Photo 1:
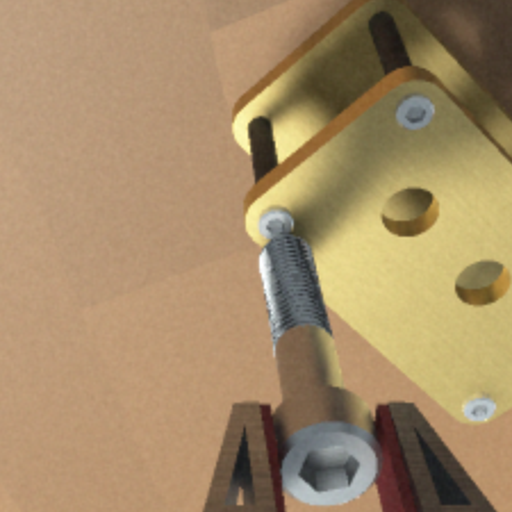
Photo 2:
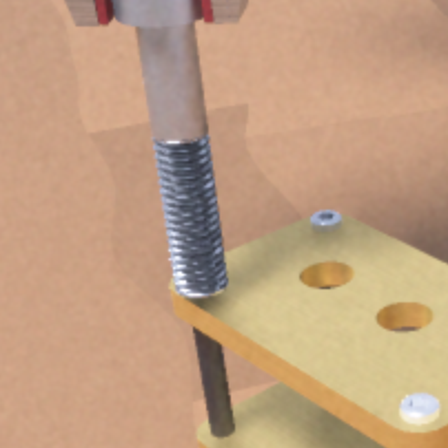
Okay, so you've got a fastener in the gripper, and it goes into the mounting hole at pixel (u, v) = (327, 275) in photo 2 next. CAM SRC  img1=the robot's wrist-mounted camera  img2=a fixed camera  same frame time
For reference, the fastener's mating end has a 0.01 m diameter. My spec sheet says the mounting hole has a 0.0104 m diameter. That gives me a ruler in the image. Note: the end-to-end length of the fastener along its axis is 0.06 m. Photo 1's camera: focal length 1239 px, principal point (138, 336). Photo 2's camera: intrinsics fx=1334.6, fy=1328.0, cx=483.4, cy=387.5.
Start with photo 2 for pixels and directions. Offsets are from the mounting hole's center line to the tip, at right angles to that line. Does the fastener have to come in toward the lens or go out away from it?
out
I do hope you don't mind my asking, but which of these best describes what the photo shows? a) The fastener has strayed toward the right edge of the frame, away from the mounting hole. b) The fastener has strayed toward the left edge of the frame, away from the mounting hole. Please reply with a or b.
b
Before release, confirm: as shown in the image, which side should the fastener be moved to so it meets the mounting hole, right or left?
Right
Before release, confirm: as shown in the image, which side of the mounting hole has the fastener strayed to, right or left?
Left
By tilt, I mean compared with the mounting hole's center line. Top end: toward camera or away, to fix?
toward
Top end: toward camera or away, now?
away
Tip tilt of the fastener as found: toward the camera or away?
As found, the tip is tilted 4° toward the camera.
